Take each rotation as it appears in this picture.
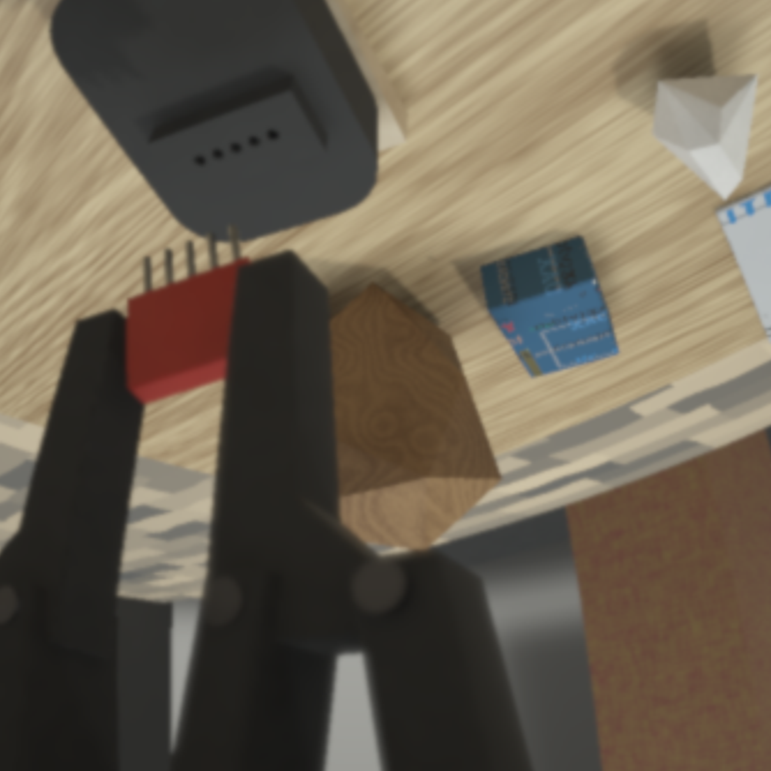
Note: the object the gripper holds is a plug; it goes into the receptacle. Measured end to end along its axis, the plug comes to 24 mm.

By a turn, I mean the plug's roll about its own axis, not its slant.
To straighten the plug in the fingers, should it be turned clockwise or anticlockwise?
Anticlockwise
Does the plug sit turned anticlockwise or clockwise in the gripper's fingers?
Clockwise
